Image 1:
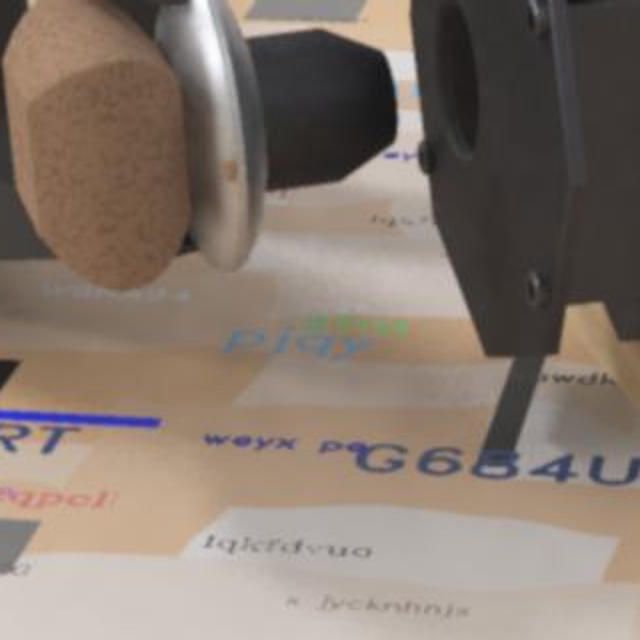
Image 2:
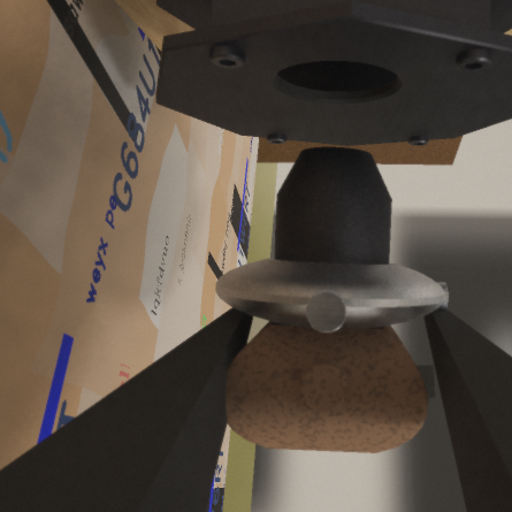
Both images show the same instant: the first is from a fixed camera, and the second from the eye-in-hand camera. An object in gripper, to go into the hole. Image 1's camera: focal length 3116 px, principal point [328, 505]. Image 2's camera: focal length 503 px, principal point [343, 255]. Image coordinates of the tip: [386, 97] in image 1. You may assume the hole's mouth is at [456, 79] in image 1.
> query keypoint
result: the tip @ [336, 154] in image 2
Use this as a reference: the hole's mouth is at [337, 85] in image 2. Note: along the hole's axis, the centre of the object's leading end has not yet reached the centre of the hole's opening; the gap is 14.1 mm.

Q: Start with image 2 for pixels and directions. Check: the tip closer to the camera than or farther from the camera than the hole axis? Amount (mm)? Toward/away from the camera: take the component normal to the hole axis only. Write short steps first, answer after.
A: Image 2: tip at [336, 154], hole at [337, 85]
Image 1: tip at [386, 97], hole at [456, 79]
Let g be the gap along the axis, d the offset away from image 2's camera, and s the offset to the right in image 2
s ≈ 0.1 mm
In image 2 it looks 15.1 mm out along the axis: 0.95 g + 0.31 d = 15.1
In image 1 it looks 12.4 mm out along the axis: 0.97 g - 0.24 d - 0.09 s = 12.4
Solving: g = 14.1 mm, d = 5.4 mm
=> 5.4 mm farther
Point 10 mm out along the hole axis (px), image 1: [401, 85]
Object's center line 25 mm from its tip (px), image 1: [245, 116]
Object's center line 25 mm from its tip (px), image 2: [331, 262]
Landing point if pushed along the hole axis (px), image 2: [337, 92]
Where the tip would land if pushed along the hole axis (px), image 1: [464, 89]
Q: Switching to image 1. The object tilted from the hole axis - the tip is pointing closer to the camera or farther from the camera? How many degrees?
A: 0 deg
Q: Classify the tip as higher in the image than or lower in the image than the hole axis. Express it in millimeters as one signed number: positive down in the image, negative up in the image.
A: 1.7
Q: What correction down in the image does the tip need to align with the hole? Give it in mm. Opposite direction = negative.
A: -1.7
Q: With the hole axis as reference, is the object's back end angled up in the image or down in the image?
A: Down
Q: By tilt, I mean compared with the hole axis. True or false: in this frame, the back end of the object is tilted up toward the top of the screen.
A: False
